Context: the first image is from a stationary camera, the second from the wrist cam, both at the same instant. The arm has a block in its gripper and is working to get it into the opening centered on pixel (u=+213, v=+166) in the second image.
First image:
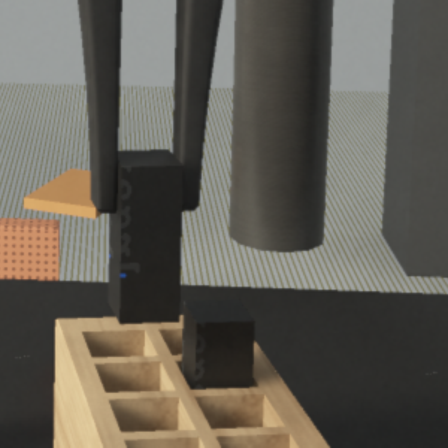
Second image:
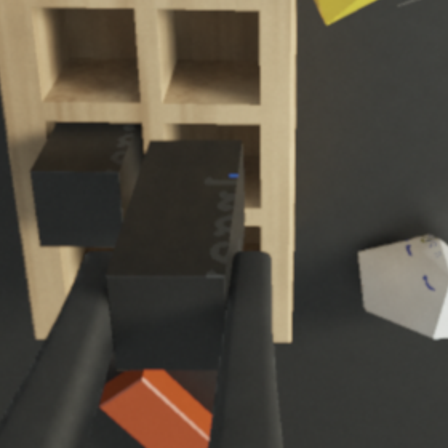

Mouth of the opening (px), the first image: x=133, y=376
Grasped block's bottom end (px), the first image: x=143, y=312
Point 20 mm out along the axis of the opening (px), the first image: x=135, y=316
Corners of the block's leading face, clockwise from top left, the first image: x=108, y=302, x=165, y=300, x=179, y=322, x=119, y=324
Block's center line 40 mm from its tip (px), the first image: x=145, y=186
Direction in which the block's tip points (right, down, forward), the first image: [0.00, 0.99, 0.15]
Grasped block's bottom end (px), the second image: x=198, y=180
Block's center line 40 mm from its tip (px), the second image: x=175, y=293
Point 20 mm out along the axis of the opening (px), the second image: x=205, y=209
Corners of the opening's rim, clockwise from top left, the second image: x=163, y=122, x=260, y=124, x=261, y=209, x=168, y=207
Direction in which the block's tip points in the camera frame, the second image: [-0.01, -0.46, 0.89]
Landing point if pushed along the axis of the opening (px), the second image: x=209, y=128
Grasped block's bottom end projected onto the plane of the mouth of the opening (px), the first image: x=141, y=389

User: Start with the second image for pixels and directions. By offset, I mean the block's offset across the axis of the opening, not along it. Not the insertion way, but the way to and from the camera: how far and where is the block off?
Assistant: 9.5 mm too close to the camera

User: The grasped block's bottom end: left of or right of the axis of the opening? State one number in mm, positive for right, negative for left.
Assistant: -2.5

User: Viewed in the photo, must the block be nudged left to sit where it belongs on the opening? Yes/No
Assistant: No

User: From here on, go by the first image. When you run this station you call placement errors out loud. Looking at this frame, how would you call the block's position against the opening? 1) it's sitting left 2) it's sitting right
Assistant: 2

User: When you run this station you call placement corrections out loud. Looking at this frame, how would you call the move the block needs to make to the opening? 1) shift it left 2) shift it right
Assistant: 1
